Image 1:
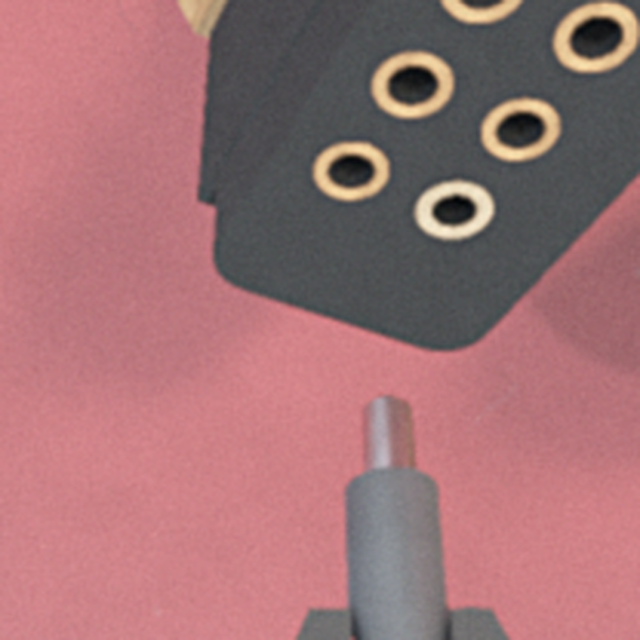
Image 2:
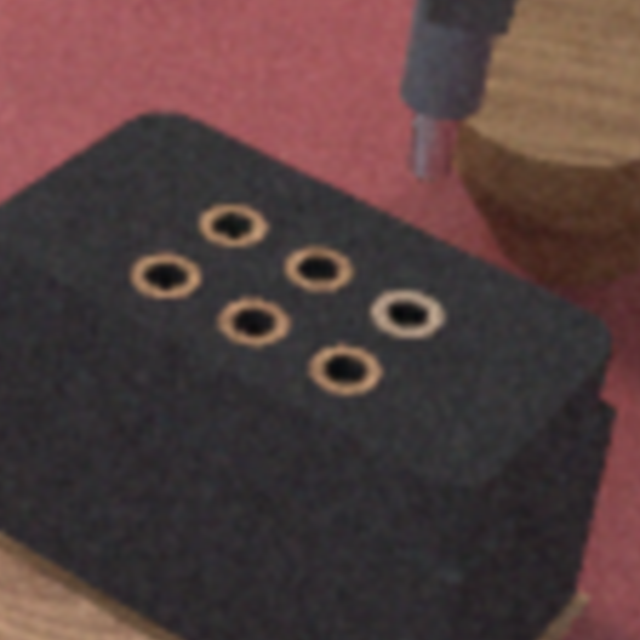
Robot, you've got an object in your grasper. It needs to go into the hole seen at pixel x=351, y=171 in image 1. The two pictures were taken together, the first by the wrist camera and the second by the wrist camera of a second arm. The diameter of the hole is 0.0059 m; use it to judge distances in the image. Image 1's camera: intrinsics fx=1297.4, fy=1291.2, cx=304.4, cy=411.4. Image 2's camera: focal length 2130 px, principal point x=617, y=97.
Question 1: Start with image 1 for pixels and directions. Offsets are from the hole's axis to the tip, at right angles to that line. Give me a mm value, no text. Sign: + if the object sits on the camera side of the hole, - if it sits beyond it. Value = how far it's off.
-6.6
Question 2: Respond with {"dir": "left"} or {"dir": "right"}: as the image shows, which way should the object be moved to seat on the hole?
{"dir": "left"}
